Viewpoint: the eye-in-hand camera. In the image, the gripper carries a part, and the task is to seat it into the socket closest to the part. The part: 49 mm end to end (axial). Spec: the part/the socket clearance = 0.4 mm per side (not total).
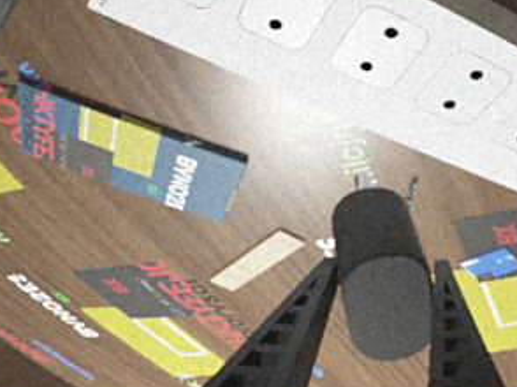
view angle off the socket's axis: 38.4 deg

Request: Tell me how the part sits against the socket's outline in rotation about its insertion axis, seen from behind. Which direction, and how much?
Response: Counterclockwise, 33.7 degrees

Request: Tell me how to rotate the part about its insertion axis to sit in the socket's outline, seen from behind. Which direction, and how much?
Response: Clockwise, 33.7 degrees

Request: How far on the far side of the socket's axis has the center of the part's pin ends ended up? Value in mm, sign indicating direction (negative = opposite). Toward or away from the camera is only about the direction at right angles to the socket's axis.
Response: 3.5
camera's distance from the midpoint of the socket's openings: 22.7 cm

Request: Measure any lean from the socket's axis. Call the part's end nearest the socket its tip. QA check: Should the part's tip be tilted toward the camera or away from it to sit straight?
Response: The tip should be tilted 22.5° toward the camera.

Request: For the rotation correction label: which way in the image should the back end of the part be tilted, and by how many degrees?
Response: Left, 8.5°

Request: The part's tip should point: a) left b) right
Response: b
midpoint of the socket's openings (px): x=378, y=50
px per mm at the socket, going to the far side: 2.1
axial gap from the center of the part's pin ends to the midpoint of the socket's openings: 70.2 mm
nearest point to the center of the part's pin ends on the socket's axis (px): x=369, y=198
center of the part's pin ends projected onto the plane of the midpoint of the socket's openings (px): x=375, y=57
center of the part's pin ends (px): x=364, y=205
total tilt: 24.0 deg
